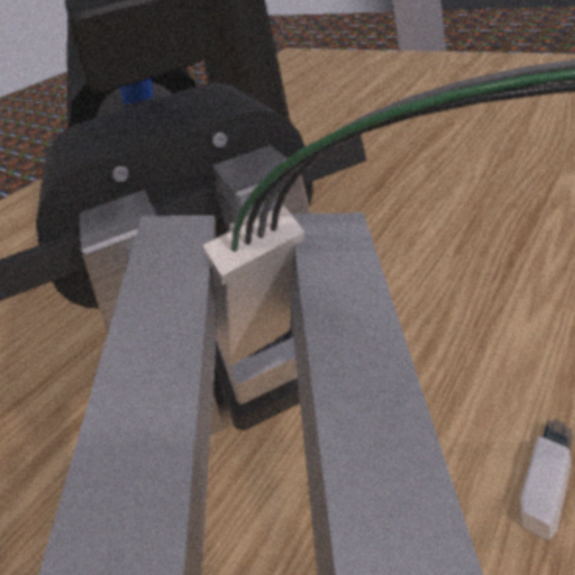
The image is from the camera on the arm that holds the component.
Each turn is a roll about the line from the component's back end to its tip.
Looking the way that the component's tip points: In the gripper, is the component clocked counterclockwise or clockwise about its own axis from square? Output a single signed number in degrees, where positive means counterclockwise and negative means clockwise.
30
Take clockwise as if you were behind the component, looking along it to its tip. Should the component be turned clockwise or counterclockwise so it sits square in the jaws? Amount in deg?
clockwise, 30°
